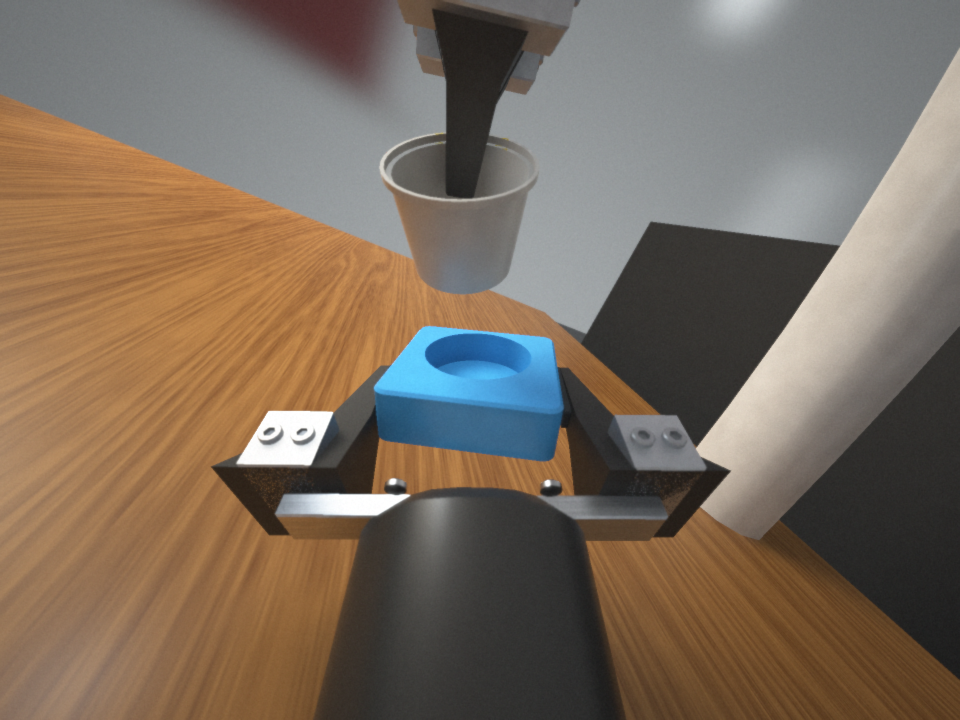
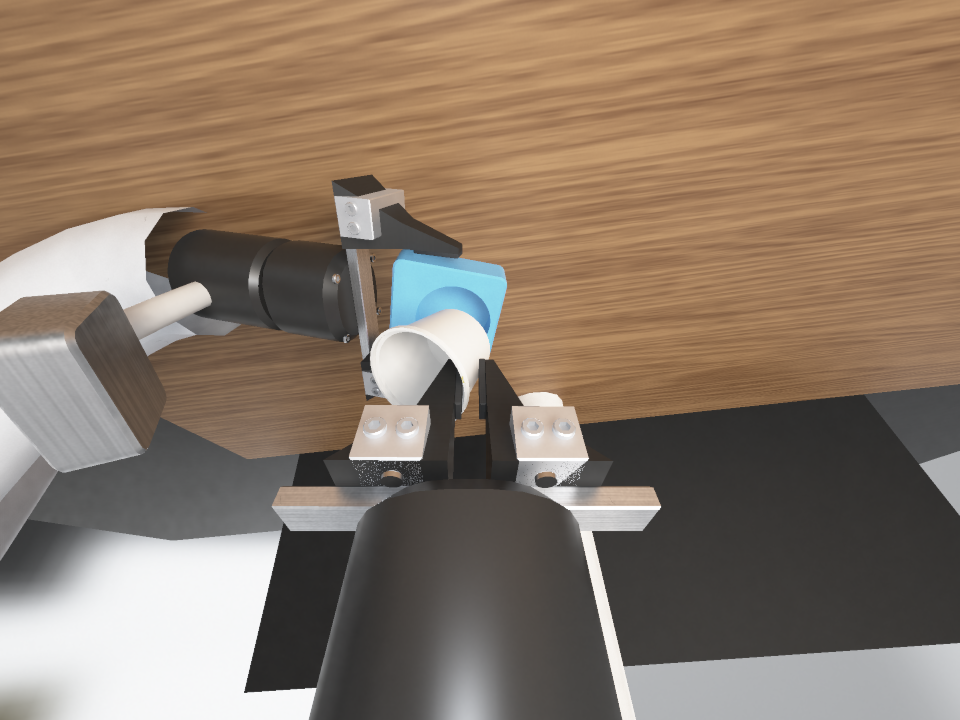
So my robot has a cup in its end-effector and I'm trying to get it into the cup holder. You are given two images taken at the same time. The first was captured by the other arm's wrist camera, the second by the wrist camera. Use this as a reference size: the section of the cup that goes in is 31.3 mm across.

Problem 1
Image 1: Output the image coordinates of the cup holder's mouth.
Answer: (478, 353)
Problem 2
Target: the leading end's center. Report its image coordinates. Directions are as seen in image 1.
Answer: (463, 262)
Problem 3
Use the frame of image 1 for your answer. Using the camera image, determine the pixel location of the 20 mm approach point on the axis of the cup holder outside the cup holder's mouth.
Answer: (481, 299)
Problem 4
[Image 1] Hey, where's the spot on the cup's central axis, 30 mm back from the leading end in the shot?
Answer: (460, 167)
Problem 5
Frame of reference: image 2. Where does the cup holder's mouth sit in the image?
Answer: (453, 321)
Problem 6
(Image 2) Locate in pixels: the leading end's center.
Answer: (456, 343)
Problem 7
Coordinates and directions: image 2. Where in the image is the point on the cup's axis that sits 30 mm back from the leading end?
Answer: (418, 378)
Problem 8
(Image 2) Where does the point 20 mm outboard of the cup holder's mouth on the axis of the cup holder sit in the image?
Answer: (451, 341)
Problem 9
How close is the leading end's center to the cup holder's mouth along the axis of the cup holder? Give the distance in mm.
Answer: 31 mm
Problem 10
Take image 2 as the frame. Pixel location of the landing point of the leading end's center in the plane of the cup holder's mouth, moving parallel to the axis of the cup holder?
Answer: (459, 310)
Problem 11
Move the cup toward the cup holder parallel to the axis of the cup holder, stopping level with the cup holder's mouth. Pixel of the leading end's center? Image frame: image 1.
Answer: (460, 348)
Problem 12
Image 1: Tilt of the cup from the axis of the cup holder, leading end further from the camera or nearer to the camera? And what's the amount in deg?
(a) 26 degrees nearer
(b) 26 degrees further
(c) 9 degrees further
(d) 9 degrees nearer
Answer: b
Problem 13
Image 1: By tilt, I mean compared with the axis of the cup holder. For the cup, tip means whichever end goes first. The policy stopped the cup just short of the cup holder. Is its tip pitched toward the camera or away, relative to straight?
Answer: Its tip is pitched away from the camera.
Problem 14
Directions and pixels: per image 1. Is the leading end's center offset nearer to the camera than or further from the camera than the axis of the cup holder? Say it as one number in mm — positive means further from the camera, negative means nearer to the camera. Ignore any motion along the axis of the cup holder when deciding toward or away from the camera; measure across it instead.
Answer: 3
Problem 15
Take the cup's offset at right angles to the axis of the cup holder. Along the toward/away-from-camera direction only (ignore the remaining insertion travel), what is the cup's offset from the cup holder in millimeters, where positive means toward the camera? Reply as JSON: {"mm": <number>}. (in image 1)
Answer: {"mm": -3}
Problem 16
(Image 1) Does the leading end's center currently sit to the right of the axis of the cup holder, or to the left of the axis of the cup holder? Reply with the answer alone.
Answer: left
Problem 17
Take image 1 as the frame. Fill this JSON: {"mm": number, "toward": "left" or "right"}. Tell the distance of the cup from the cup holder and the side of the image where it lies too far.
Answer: {"mm": 7, "toward": "left"}
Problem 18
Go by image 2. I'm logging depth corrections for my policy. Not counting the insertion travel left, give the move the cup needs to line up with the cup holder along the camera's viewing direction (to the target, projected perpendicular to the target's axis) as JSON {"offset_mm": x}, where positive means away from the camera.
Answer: {"offset_mm": 7}
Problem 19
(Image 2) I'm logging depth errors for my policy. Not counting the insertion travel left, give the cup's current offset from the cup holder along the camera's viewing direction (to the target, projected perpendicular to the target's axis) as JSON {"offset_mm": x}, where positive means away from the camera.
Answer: {"offset_mm": -7}
